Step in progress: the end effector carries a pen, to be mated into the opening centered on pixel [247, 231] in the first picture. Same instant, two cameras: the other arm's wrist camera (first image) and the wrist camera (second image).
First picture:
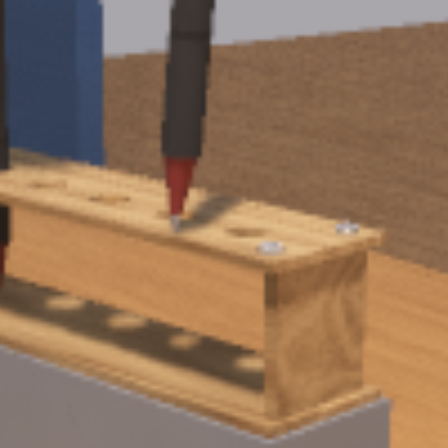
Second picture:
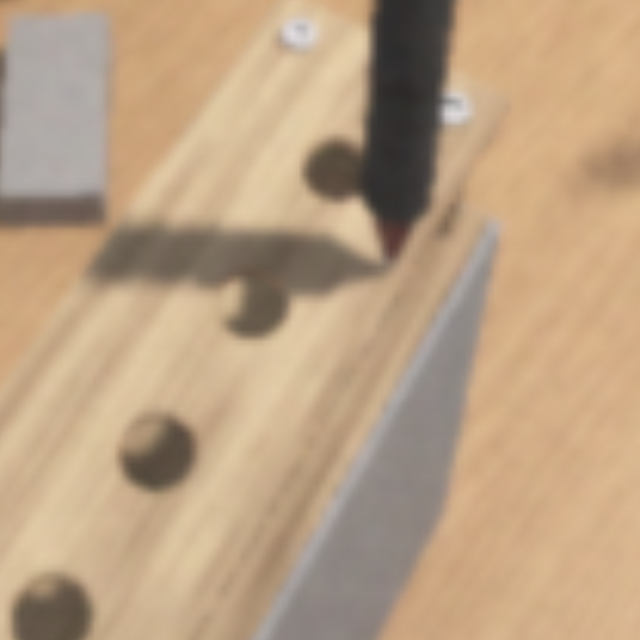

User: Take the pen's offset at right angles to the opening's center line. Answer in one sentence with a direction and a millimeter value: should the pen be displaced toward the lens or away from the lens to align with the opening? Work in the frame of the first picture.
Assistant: It should be displaced 2 mm away from the lens.

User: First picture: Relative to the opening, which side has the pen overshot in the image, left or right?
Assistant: Left

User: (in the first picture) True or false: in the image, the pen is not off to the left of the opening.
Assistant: False

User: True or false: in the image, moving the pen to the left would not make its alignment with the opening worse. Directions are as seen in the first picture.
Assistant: False

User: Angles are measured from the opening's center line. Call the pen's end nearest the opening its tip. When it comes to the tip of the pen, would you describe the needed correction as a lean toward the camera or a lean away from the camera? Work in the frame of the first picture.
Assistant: Toward

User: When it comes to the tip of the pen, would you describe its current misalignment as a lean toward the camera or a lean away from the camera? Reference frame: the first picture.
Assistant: Away

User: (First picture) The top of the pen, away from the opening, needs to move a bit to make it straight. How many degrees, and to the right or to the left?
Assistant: 5° to the left

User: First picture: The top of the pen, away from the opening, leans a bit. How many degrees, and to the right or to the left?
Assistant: 5° to the right

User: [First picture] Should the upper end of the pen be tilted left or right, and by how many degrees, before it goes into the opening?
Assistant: Left, 5 degrees
